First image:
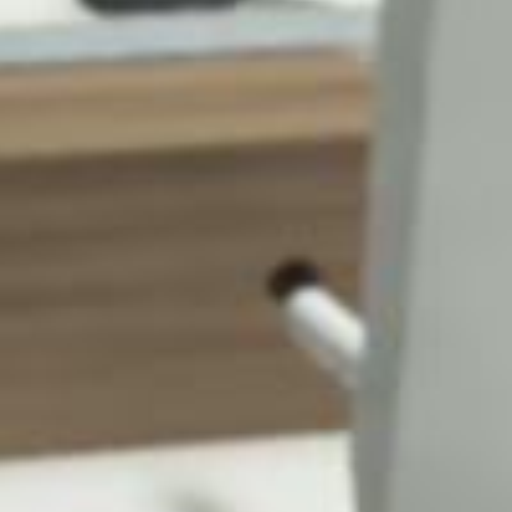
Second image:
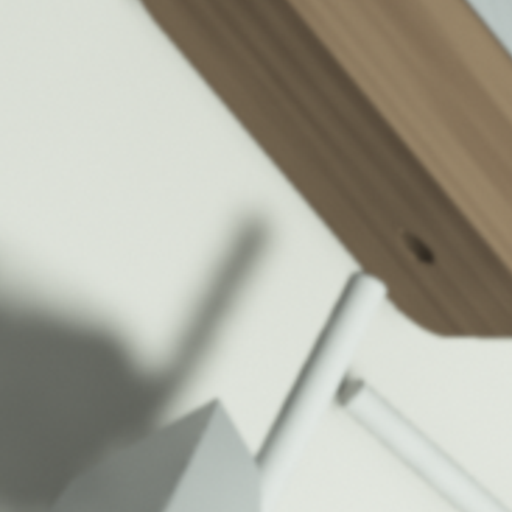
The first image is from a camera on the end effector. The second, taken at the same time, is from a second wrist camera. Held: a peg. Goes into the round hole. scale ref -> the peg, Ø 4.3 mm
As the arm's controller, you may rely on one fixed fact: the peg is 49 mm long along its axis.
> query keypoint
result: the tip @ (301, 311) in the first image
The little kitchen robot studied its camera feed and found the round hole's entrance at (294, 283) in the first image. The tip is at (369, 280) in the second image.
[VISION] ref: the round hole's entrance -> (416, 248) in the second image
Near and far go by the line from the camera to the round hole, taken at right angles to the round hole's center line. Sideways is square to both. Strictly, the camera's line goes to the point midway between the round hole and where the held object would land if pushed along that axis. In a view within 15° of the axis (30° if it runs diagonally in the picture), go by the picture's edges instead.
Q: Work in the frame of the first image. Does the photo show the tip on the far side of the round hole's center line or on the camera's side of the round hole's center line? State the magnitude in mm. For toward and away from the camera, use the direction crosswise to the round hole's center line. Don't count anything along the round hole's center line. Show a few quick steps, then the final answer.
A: The first image: tip at (301, 311), round hole at (294, 283)
The second image: tip at (369, 280), round hole at (416, 248)
Let g be the gap along the axis, d the offset away from the first image's camera, and s the offset to the right in the first image
s ≈ -0.8 mm
In the first image it looks 2.3 mm out along the axis: 0.58 g + 0.81 d = 2.3
In the second image it looks 6.0 mm out along the axis: 0.91 g + 0.39 d - 0.11 s = 6.0
Solving: g = 7.6 mm, d = -2.6 mm
So: camera's side, 2.6 mm

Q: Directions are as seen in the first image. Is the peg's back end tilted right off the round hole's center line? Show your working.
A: Tip at (301, 311)
10 mm back along its center line: (371, 369)
If it were straight, that would be at (341, 373)
The difference has a component of 27.2 px right
At about 12.59 px/mm, that's 27.2 / 12.59 = 2.2 mm
Its back end leans asin(2.2 / 10) = 13° that way, so its tip points left
So: yes
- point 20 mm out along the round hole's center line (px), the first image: (374, 405)
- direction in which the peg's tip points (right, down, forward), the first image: [-0.44, -0.52, 0.74]
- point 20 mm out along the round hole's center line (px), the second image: (299, 376)
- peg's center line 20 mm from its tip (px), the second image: (282, 447)
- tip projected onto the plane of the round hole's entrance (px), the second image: (412, 233)
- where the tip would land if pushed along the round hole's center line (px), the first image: (273, 268)

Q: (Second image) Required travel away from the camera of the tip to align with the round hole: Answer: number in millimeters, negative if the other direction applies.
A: +2.3

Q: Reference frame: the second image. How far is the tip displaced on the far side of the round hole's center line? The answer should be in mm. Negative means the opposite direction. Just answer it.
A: -2.3

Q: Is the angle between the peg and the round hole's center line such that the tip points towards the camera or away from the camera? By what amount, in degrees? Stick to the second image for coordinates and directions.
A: towards, 6°

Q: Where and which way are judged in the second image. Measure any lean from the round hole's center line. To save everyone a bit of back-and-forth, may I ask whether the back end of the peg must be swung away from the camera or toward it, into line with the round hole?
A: Toward
